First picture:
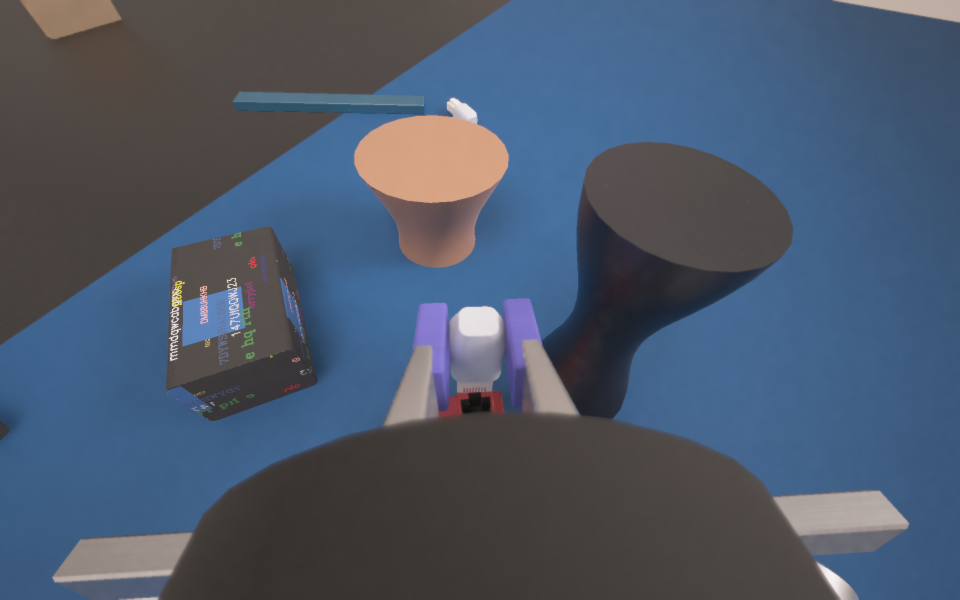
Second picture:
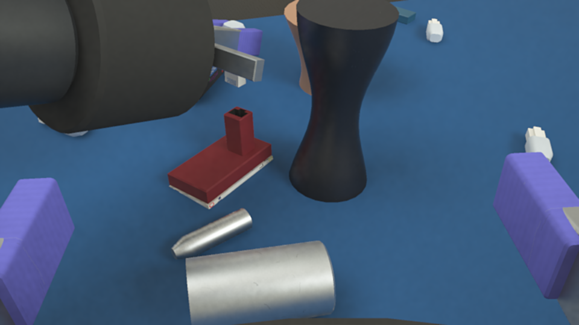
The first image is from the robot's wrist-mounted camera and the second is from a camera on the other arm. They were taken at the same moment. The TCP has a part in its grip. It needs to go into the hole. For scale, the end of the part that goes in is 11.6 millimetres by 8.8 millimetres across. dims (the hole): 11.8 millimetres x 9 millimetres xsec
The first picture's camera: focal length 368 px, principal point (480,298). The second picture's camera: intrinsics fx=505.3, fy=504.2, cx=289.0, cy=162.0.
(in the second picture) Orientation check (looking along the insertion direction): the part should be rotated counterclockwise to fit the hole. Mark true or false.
True

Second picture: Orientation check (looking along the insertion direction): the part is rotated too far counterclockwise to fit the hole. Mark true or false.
False

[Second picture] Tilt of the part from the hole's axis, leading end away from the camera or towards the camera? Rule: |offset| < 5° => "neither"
neither

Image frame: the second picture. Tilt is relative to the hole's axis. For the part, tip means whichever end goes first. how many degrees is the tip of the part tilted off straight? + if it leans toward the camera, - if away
-3°

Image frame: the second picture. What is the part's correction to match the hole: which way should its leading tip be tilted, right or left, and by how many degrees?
Right, 3 degrees

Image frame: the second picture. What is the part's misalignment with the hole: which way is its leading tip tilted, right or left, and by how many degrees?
Left, 3 degrees
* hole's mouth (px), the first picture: (475,406)
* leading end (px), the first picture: (473,383)
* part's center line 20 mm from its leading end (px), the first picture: (476,355)
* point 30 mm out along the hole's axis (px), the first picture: (473,372)
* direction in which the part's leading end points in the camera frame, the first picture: [-0.04, 0.60, 0.80]
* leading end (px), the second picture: (235,82)
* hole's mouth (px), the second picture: (238,112)
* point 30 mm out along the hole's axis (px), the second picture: (234,70)
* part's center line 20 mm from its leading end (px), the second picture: (234,53)
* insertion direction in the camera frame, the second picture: [0.02, 0.82, 0.58]
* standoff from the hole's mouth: 21.9 mm
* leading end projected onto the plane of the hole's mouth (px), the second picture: (238,112)
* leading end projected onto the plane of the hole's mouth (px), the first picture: (475,406)

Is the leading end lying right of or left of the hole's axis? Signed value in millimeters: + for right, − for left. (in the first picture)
0.0
